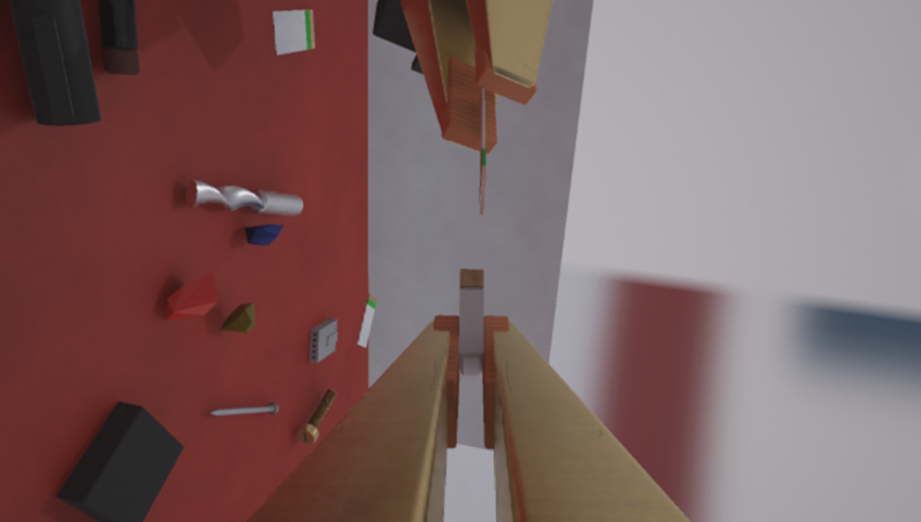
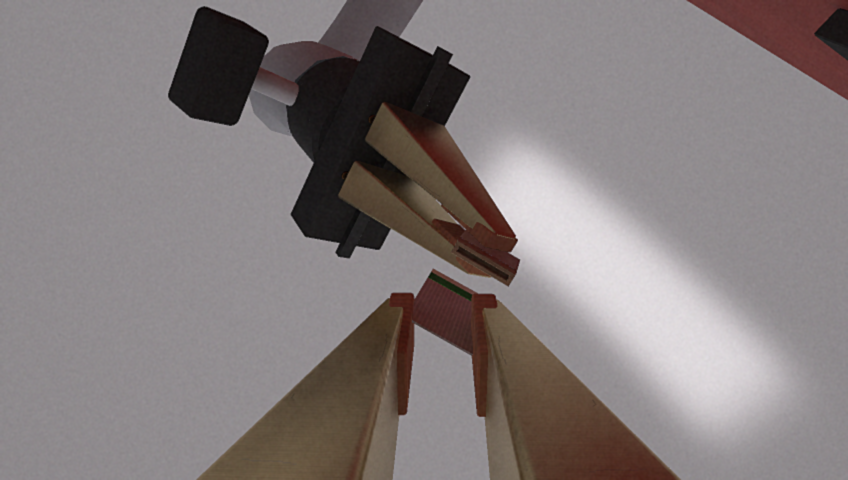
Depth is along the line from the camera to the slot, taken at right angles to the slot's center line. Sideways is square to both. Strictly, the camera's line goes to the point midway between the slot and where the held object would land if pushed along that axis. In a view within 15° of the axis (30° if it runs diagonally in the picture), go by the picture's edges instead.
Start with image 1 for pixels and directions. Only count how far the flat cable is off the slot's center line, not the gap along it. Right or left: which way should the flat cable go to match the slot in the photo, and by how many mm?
Left, 3.1 mm
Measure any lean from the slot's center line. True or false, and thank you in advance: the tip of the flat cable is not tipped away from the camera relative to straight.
True
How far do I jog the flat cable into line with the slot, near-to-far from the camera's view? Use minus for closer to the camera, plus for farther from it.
+3.9 mm
